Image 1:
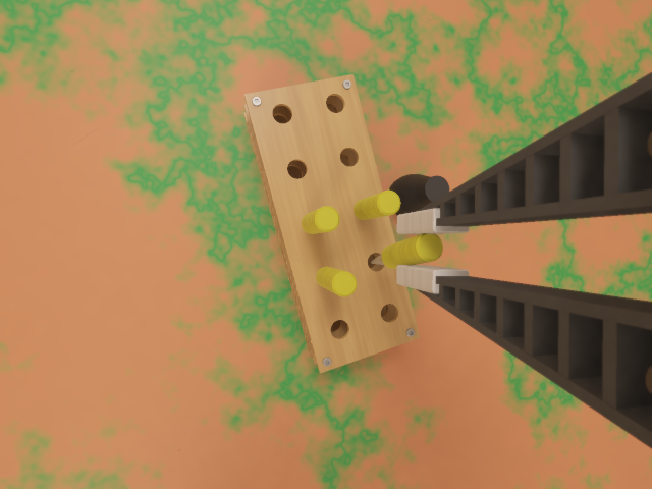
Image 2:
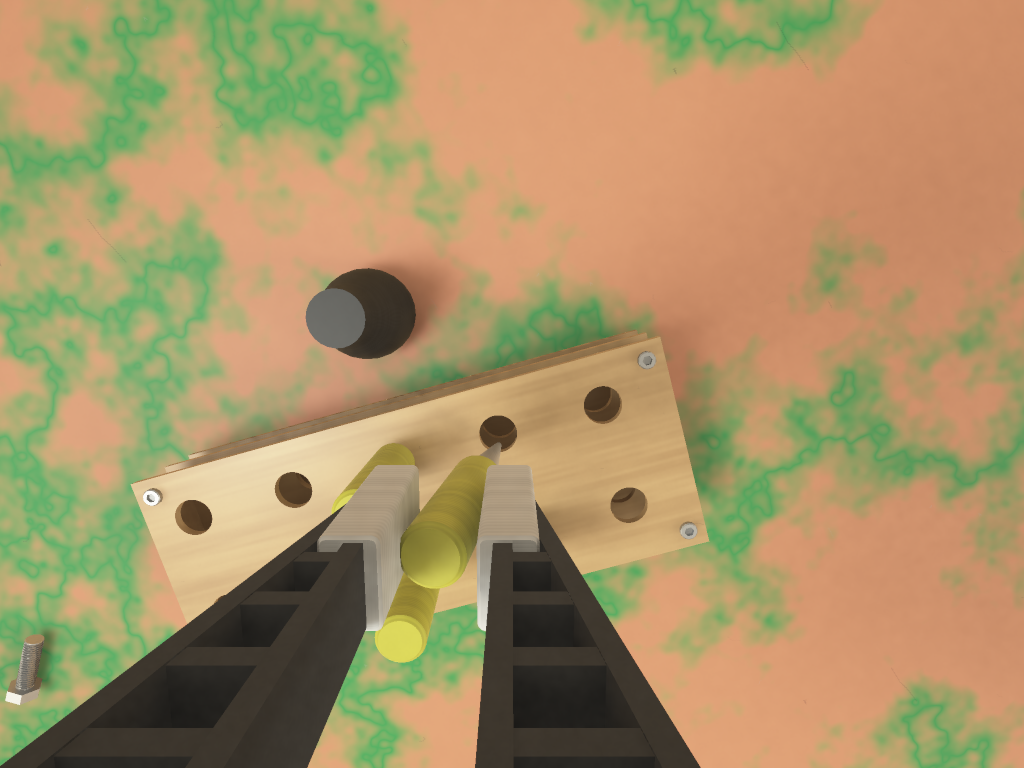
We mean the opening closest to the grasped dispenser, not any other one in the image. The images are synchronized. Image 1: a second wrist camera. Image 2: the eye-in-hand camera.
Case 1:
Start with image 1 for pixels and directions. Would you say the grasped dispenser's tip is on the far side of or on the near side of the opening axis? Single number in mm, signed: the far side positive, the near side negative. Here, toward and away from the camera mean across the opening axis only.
-3.0
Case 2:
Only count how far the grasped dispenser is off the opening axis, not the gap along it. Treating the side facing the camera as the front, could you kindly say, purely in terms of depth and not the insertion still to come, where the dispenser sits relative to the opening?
In front of it
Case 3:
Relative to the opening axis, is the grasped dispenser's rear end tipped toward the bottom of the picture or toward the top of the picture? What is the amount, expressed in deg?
8° up
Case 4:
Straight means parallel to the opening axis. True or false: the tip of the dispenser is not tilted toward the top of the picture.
True
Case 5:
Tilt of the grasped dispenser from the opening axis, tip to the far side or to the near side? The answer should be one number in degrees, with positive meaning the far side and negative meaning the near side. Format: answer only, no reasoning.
1
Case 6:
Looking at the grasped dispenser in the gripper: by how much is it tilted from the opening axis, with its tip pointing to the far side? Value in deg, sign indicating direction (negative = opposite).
1
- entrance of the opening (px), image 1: (376, 261)
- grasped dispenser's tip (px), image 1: (372, 262)
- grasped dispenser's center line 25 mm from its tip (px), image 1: (388, 258)
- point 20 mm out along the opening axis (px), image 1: (389, 263)
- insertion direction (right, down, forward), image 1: [-0.22, 0.00, 0.98]
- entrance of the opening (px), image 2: (498, 433)
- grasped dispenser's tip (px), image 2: (498, 445)
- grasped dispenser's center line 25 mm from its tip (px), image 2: (482, 471)
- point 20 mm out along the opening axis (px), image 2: (496, 452)
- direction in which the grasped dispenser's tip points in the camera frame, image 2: [0.14, -0.16, 0.98]
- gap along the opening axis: 1.5 mm
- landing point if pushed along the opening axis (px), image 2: (498, 443)
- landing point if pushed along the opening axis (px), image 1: (371, 262)
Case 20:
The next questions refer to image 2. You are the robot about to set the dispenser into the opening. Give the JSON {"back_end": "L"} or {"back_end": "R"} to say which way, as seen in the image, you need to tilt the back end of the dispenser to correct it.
{"back_end": "R"}
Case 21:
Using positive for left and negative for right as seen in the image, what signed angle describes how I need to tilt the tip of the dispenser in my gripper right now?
8°
